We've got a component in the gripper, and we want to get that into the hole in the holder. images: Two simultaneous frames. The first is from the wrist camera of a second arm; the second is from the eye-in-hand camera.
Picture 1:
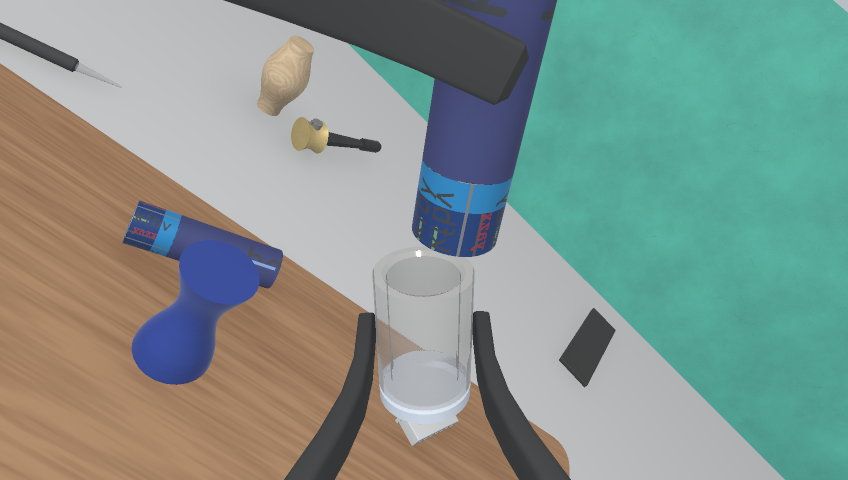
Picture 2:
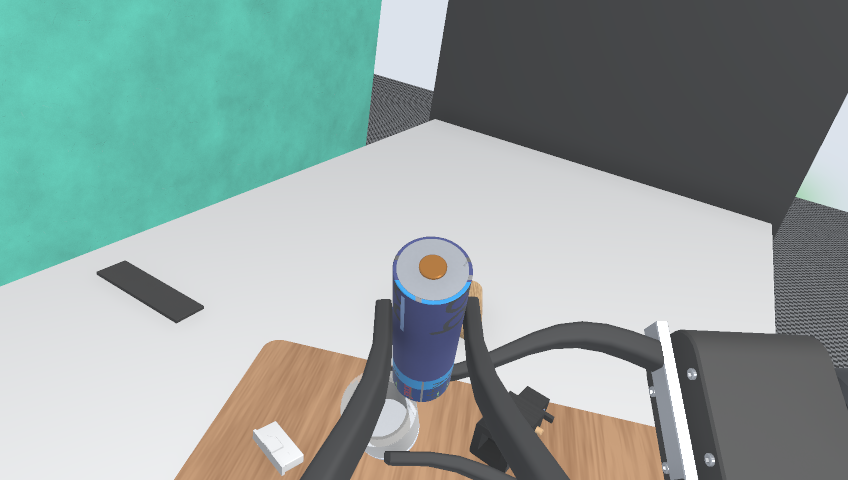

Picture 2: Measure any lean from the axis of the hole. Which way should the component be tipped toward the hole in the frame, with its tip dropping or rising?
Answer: rising
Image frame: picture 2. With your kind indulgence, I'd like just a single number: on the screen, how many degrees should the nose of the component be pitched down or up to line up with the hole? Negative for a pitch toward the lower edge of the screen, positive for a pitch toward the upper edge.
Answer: +9°
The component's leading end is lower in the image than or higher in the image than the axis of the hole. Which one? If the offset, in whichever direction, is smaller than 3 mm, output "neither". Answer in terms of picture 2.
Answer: higher
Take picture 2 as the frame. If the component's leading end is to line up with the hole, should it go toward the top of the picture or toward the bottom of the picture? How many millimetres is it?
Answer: down, 7.5 mm
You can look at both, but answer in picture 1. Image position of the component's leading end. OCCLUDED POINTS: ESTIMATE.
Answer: [454, 233]
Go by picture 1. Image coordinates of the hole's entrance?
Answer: [423, 271]
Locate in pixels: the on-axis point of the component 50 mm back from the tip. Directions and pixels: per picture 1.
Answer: [497, 21]
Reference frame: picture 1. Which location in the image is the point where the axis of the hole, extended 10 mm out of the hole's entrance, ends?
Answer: [423, 241]
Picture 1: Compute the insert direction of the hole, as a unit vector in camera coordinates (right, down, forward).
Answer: [0.01, 0.87, 0.49]
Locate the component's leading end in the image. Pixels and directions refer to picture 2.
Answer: [421, 373]
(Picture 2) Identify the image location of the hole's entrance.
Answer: [378, 406]
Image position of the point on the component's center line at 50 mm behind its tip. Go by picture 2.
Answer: [428, 306]
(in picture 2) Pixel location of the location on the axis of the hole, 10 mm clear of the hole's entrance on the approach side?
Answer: [376, 401]
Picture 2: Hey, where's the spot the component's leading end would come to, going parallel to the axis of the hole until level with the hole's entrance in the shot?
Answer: [422, 387]
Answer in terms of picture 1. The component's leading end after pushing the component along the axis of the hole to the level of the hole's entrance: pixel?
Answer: [452, 305]
